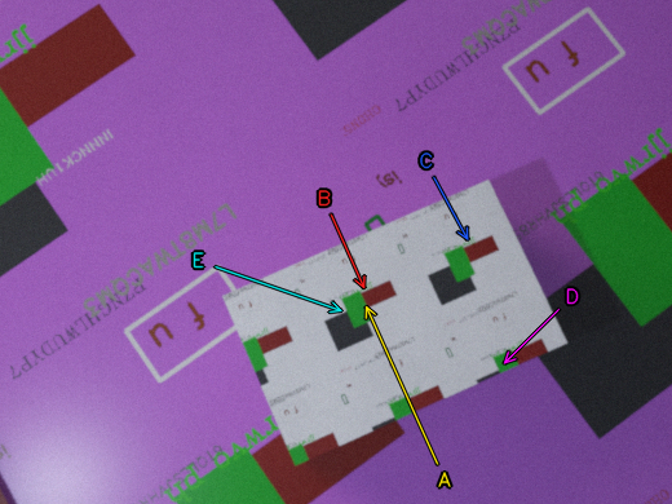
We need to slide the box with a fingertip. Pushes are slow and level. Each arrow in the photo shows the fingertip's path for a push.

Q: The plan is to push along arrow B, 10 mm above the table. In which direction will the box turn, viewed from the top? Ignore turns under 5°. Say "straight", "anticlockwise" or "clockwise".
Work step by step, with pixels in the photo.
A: The push goes from (331, 214) to (363, 287).
In the photo, it goes mostly down.
The center of mass is at (388, 323). Projected to the push's height, it's at (384, 325).
The push's line passes through the center of mass.
Pushing down, through the center of mass, slides it with almost no turn.
Answer: straight
